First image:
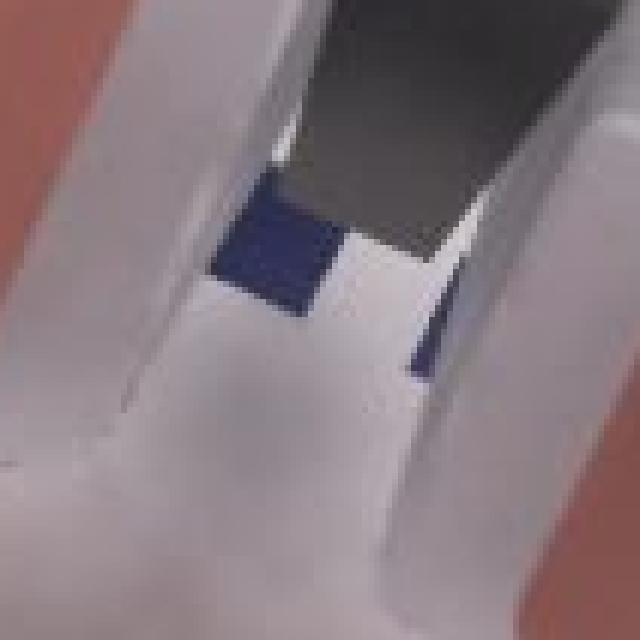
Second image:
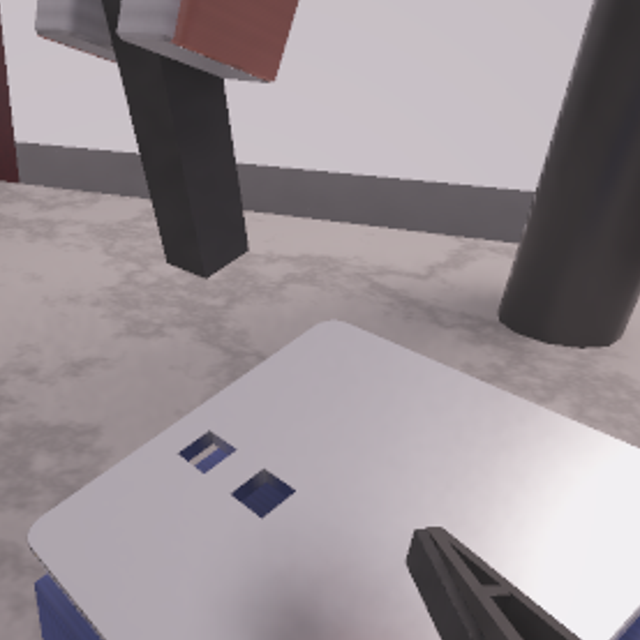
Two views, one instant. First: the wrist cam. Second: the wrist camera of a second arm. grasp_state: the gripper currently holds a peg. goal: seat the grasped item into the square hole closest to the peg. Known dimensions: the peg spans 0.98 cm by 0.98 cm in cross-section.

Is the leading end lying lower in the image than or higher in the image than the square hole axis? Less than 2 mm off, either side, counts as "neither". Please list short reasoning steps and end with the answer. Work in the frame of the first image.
Leading end at x=386, y=154, square hole at x=276, y=233
Gap along the axis ≈ 54.6 mm
Pushed straight in, it lands at x=325, y=276
Its miss has a component of 41.6 px toward the bottom of the picture
Scale that way ≈ 12.72 px/mm
Offset = 41.6 / 12.72 = 3.3 mm
Answer: lower
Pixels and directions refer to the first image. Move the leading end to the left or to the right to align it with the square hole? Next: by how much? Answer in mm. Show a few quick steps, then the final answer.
Leading end at x=386, y=154, square hole at x=276, y=233
Gap along the axis ≈ 54.6 mm
Pushed straight in, it lands at x=325, y=276
Its miss has a component of 52.3 px to the right
Scale that way ≈ 12.7 px/mm
Offset = 52.3 / 12.7 = 4.1 mm
Answer: 4.1 mm left
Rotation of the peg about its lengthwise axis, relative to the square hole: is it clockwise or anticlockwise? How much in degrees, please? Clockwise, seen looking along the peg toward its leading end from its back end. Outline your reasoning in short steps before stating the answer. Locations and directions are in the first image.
Across its leading end, its midline runs from x=310, y=121 to x=462, y=187
Matched to the square hole, that would run from x=312, y=118 to x=460, y=191
So it's rolled about 3° anticlockwise
Answer: 3° anticlockwise
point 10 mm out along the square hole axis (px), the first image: x=282, y=213
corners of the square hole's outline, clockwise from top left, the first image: x=249, y=147, x=363, y=203, x=303, y=321, x=186, y=263
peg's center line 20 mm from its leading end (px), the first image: x=421, y=85
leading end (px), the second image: x=207, y=258
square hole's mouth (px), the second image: x=262, y=492
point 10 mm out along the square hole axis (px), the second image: x=257, y=461
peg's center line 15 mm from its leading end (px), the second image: x=189, y=168
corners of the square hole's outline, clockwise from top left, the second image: x=229, y=494, x=263, y=467, x=296, y=491, x=261, y=518
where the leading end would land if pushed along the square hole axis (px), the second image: x=251, y=477
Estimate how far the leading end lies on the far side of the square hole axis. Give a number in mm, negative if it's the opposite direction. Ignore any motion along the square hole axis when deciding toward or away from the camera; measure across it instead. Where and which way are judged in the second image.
+4.9
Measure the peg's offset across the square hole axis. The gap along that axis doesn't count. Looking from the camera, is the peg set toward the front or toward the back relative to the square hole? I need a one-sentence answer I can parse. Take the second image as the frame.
It is set toward the back.
